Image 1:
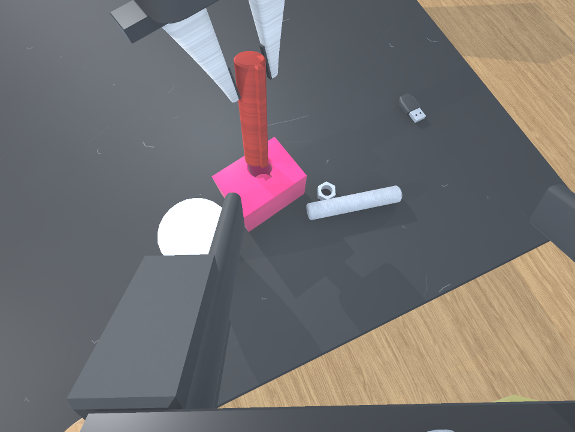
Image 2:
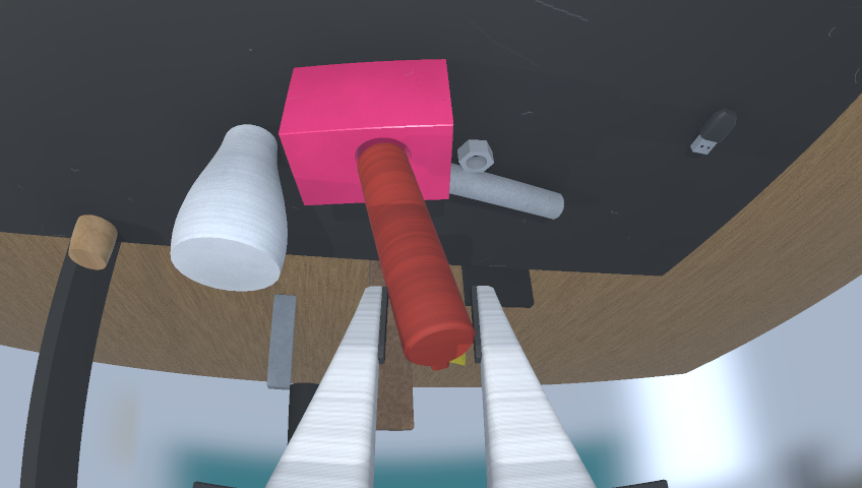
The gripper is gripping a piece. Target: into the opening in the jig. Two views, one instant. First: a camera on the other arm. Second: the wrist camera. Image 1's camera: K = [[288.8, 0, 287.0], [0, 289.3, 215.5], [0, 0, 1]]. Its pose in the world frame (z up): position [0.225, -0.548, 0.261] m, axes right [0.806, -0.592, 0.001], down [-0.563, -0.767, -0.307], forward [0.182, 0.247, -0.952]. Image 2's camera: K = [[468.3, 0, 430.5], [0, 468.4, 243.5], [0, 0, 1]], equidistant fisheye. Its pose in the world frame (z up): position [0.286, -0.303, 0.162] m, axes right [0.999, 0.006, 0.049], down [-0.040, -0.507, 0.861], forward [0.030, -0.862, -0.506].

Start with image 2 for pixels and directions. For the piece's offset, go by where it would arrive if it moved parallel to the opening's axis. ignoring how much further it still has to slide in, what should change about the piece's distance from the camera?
make it farther
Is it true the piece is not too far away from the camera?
Yes
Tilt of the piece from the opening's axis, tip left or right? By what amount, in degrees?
Left, 11°
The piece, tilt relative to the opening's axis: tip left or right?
Left
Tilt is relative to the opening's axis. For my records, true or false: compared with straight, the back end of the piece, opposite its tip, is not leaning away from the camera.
True
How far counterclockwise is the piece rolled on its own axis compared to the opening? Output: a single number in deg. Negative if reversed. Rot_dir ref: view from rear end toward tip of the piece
0
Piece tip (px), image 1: (256,159)
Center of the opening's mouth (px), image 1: (260,166)
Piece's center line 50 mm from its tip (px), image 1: (252,105)
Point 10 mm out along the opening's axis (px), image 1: (259,160)
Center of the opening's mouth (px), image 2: (383,157)
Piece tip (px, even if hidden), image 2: (382,162)
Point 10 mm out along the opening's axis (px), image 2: (382,177)
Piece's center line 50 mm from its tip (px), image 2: (412,258)
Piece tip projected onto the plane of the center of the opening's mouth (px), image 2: (382,150)
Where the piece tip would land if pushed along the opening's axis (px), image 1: (257,162)
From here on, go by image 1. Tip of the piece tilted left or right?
Left
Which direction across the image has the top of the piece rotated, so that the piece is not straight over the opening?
Right
